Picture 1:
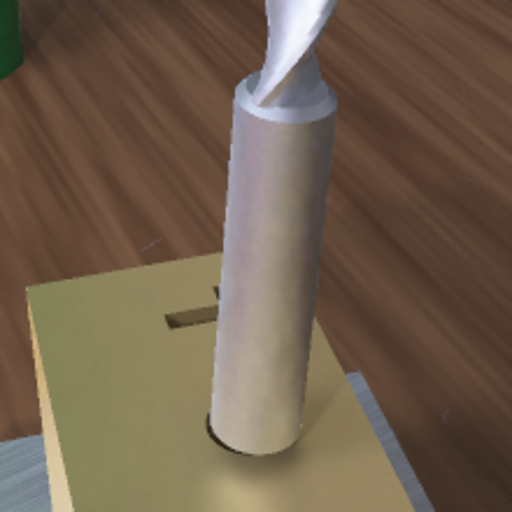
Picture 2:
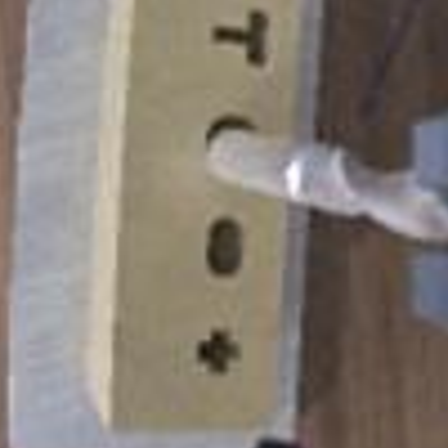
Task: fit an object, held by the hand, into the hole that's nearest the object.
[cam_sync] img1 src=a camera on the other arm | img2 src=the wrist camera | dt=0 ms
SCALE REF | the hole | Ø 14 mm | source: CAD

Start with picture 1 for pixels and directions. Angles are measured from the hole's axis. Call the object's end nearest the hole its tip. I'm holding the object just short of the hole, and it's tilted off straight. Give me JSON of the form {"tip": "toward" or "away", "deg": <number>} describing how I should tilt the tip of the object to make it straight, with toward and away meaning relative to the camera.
{"tip": "toward", "deg": 2}

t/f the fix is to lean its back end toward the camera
false

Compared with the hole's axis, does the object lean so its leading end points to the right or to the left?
left

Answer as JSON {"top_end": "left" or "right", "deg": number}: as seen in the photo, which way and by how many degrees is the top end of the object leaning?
{"top_end": "right", "deg": 6}

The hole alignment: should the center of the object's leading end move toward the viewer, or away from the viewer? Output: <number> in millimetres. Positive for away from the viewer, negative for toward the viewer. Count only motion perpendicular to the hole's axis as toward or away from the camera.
3.4

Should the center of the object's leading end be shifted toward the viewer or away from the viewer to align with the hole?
away
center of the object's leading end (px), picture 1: (255, 428)
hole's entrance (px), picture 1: (254, 421)
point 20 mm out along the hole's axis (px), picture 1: (248, 306)
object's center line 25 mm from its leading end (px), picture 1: (268, 285)
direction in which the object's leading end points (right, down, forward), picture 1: [-0.06, 0.89, 0.44]
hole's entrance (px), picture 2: (232, 141)
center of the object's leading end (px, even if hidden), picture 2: (230, 154)
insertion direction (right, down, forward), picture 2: [-0.35, -0.09, 0.93]
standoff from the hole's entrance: 1.6 mm
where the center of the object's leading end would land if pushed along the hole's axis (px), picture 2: (228, 154)
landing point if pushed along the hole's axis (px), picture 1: (255, 437)

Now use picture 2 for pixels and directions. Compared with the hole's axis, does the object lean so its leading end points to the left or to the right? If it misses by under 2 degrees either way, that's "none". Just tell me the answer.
left

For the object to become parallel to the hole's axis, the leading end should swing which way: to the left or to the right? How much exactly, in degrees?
5 degrees right
